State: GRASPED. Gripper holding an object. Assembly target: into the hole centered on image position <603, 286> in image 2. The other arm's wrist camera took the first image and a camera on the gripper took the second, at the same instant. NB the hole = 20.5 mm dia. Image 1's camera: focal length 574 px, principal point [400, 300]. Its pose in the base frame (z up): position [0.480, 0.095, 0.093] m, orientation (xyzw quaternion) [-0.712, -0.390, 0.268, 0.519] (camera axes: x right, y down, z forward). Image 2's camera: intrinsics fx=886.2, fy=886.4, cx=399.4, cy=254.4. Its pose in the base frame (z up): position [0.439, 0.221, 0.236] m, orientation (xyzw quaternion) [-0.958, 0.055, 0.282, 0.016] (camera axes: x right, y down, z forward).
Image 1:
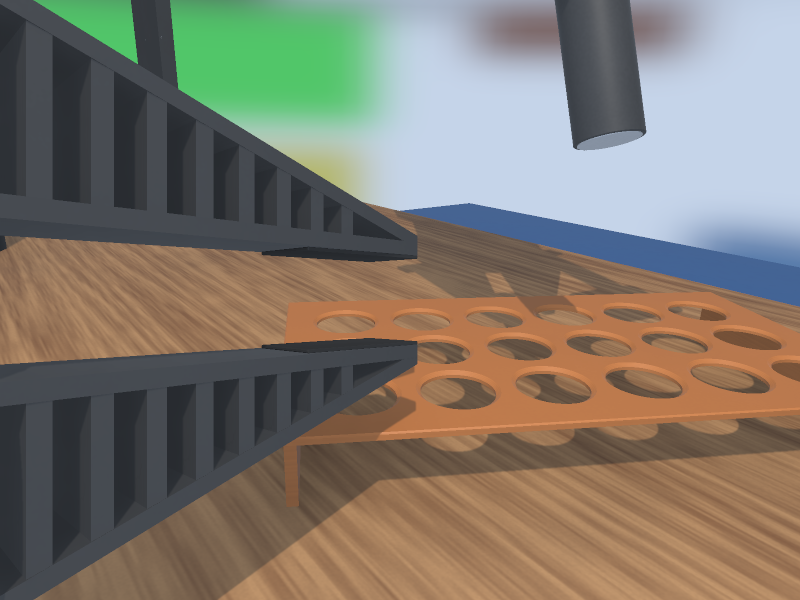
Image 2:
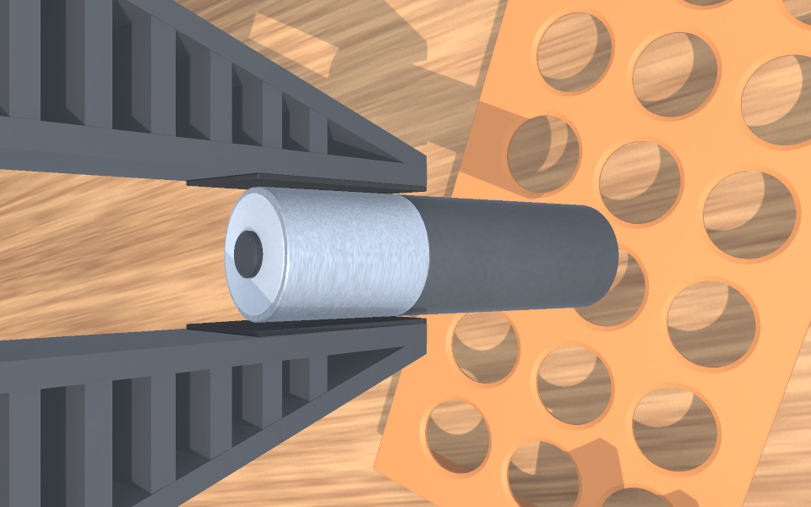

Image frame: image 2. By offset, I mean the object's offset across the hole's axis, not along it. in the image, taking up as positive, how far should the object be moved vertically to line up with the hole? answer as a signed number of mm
-6.5 mm

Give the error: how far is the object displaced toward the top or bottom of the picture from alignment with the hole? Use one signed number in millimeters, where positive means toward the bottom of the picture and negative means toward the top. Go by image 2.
-6.5 mm

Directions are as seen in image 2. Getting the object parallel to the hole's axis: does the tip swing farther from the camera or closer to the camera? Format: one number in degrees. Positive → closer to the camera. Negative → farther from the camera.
-20

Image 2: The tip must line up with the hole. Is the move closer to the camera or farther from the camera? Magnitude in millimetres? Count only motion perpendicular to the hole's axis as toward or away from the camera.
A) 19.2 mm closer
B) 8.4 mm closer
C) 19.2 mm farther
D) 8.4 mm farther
C

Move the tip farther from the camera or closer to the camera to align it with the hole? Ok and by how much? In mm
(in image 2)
19.2 mm farther

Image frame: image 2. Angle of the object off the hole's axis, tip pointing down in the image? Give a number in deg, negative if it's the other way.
1
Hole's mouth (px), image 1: [519, 345]
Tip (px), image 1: [609, 141]
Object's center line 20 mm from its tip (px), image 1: [599, 66]
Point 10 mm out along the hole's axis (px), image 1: [522, 316]
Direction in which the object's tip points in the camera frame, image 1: [0.13, 0.99, 0.01]
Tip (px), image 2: [579, 256]
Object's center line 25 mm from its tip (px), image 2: [474, 255]
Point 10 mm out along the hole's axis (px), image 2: [589, 287]
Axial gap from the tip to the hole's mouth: 64.4 mm
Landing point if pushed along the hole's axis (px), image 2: [679, 255]
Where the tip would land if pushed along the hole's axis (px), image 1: [579, 363]

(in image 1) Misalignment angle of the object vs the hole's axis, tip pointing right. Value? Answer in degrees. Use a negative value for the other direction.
13

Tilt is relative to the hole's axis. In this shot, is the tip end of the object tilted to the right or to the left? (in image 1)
It's tilted to the right.

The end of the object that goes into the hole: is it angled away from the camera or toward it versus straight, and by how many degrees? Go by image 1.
Toward the camera, 15°

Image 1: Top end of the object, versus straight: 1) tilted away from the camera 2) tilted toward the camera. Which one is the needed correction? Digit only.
2
